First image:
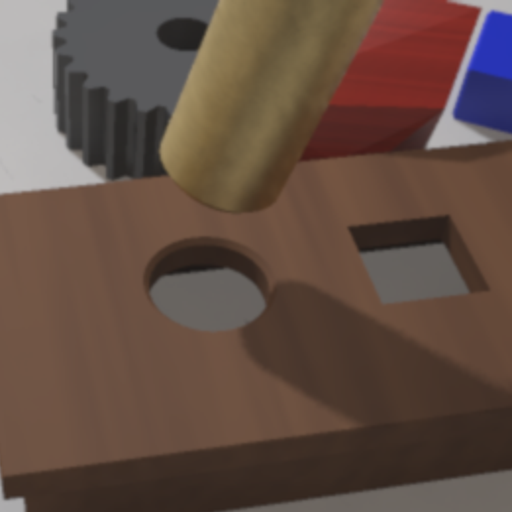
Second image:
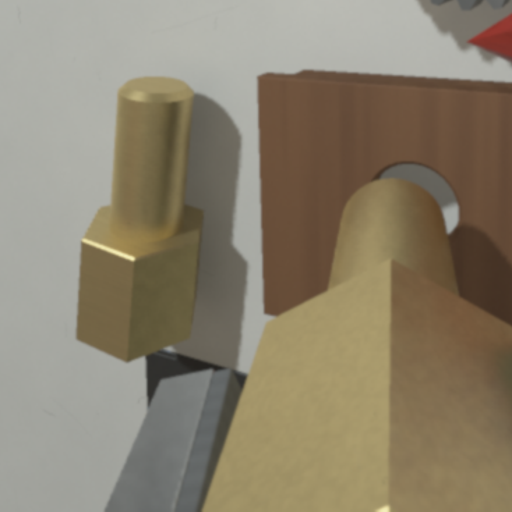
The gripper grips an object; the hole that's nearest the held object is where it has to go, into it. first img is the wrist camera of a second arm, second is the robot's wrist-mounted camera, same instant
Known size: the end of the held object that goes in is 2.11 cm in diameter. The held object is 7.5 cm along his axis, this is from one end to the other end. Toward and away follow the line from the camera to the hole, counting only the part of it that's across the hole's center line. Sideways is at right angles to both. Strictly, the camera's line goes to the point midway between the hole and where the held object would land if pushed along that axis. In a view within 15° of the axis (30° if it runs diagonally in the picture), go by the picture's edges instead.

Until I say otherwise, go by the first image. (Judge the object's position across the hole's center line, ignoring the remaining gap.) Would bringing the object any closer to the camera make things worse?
No
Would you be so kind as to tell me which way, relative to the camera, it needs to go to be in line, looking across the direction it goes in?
Toward the camera
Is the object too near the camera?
No
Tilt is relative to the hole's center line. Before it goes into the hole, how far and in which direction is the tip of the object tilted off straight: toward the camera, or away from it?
4° toward the camera
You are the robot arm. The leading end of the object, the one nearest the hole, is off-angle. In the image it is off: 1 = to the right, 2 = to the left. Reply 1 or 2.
2
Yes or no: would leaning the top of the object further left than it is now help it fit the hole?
yes
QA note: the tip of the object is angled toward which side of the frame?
Left
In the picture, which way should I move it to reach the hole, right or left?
right
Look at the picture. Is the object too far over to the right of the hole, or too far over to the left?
left
